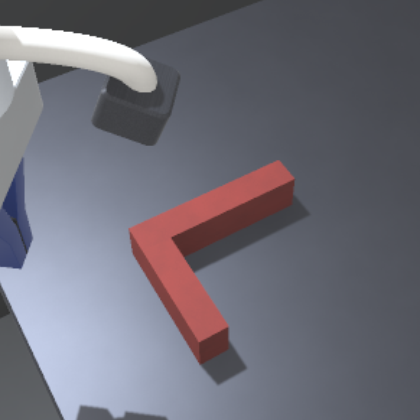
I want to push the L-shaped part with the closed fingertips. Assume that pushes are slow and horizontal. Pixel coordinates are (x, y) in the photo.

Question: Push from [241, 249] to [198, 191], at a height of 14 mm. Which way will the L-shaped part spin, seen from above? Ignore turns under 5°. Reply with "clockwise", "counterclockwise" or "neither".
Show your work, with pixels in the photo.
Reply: In the photo, it goes mostly up.
The center of mass is at [203, 246].
The push's line passes right of the center of mass.
Pushing up, right of the center of mass, turns it counterclockwise.
Answer: counterclockwise
